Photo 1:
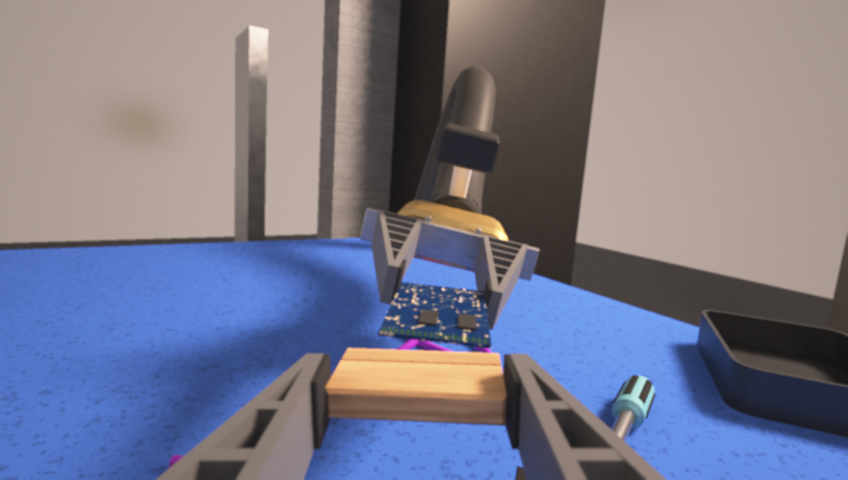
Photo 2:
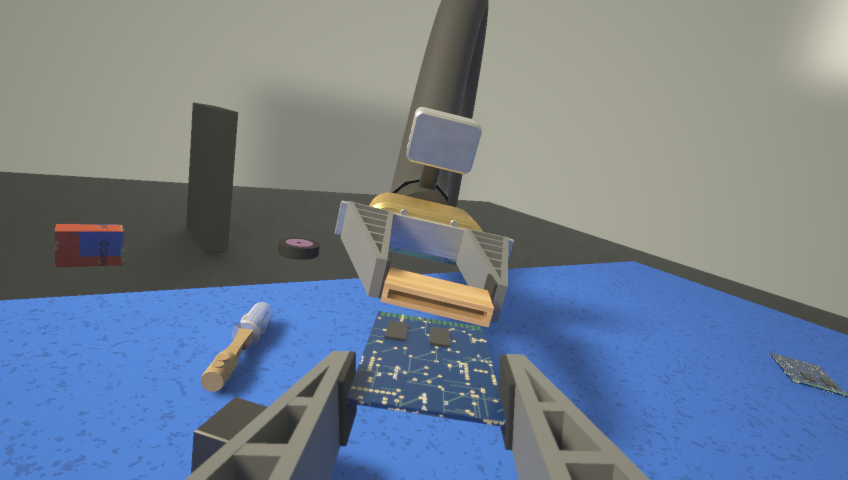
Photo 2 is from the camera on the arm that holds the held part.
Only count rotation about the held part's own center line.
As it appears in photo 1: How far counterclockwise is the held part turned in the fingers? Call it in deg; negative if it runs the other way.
8.0
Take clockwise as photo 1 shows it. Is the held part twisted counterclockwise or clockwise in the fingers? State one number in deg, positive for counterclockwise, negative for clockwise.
8.0
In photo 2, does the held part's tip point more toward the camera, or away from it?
away
